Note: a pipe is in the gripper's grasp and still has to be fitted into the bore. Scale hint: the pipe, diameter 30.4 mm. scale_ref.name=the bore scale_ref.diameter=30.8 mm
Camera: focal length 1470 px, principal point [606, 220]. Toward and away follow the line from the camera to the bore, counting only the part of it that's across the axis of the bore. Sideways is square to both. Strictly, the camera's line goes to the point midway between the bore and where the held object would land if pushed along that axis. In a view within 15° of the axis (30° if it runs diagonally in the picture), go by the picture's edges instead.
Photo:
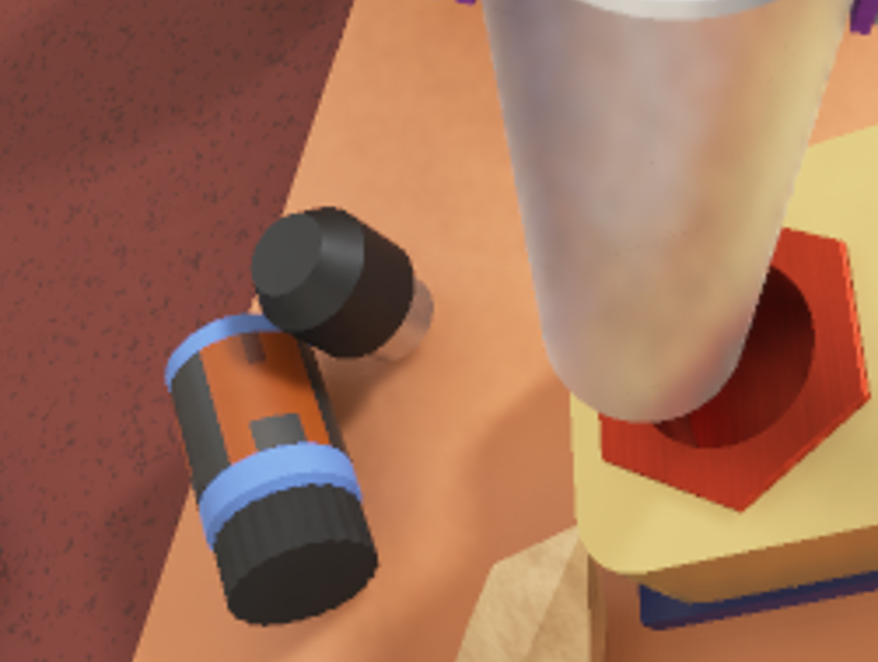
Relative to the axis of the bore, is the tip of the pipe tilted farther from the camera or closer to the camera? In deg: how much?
Farther, 26°

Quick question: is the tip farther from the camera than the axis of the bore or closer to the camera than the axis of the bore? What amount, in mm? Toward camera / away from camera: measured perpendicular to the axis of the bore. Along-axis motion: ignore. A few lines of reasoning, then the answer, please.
Tip at [643, 322], bore at [720, 350]
Gap along the axis ≈ 11.7 mm
Pushed straight in, it lands at [677, 347]
Its miss has a component of 35.2 px farther from the camera
Scale that way ≈ 5.51 px/mm
Offset = 35.2 / 5.51 = 6.4 mm
Final answer: Farther, 6.4 mm
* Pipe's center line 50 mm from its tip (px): [650, 206]
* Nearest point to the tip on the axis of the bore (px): [687, 324]
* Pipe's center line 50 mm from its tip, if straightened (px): [457, 181]
